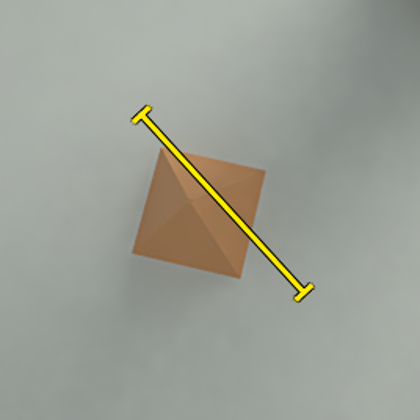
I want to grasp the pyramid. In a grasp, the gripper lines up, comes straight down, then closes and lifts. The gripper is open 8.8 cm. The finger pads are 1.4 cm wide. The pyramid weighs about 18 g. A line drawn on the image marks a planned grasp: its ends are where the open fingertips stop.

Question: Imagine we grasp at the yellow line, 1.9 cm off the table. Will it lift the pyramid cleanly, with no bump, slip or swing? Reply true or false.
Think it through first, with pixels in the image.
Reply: Open fingertips: [141, 114] and [303, 292]
Way in: clear.
The fingers overlap it by 1.1 cm from their tips.
They meet a corner or a slope.
That's too steep for friction to hold.
Answer: false
